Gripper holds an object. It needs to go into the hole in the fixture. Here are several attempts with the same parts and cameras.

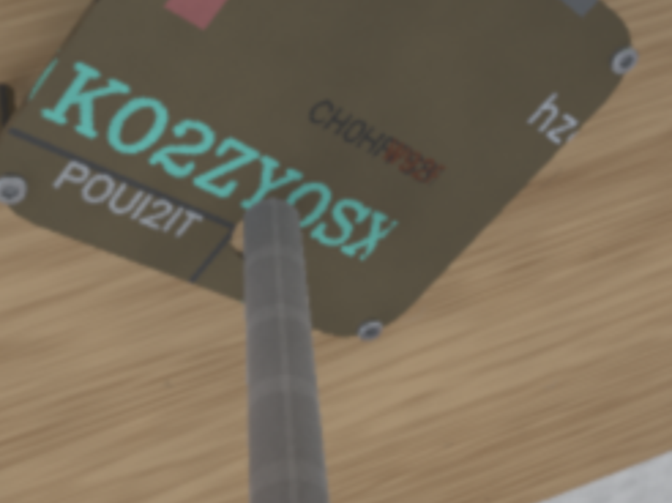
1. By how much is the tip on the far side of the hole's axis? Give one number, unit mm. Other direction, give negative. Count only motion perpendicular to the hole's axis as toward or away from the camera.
-4.2
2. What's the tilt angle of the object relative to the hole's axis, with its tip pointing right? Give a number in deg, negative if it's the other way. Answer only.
12.8
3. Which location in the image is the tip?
(271, 221)
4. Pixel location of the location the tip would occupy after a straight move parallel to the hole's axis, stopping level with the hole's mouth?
(269, 216)
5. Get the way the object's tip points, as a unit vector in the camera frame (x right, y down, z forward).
[-0.06, -0.56, 0.83]
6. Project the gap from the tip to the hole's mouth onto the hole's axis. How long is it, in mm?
1.5 mm

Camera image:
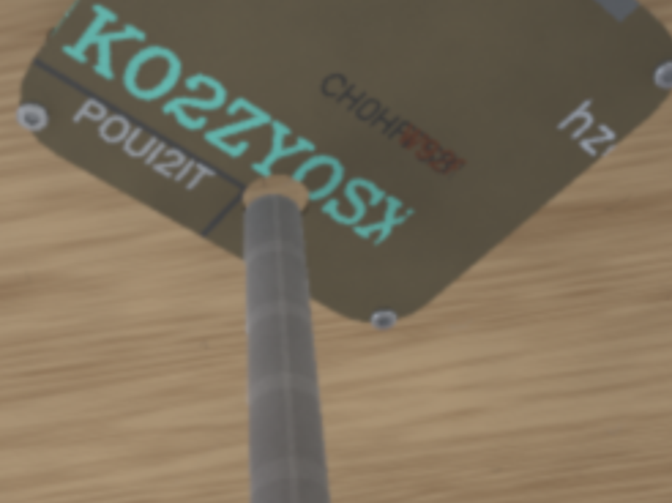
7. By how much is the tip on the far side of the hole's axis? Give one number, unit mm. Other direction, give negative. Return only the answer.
-3.4
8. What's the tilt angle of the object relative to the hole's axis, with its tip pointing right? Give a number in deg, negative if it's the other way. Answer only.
0.0
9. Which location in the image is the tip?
(272, 216)
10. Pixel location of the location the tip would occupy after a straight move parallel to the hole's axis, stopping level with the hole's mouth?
(271, 188)
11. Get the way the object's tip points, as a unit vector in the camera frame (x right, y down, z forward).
[-0.06, -0.57, 0.82]
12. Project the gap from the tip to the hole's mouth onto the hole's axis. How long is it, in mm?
8.7 mm

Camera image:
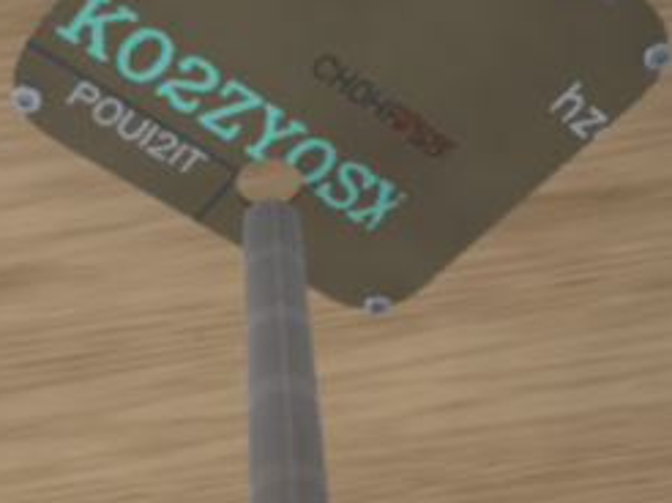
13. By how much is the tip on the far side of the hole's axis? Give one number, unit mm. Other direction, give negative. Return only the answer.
0.0
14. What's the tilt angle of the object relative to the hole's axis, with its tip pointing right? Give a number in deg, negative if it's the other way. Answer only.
0.0
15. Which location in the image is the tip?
(271, 221)
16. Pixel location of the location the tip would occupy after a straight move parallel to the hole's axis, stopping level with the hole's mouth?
(269, 185)
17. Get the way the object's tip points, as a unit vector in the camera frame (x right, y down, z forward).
[-0.06, -0.56, 0.83]
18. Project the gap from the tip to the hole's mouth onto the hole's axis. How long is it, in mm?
11.4 mm

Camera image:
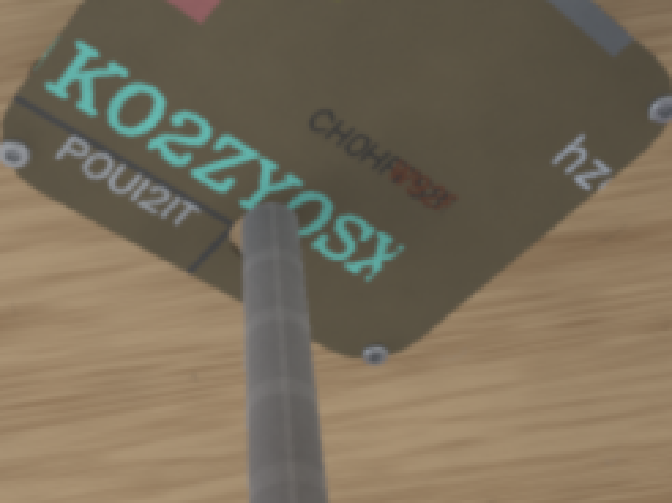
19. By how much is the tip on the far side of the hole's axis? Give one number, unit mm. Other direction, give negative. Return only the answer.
-4.8
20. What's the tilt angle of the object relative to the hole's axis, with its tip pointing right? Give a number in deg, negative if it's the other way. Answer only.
-0.2
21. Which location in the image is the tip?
(270, 225)
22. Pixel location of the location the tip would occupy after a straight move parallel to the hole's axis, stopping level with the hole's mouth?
(269, 218)
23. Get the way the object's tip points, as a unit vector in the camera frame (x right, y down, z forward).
[-0.06, -0.55, 0.83]
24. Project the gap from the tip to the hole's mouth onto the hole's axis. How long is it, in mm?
2.0 mm
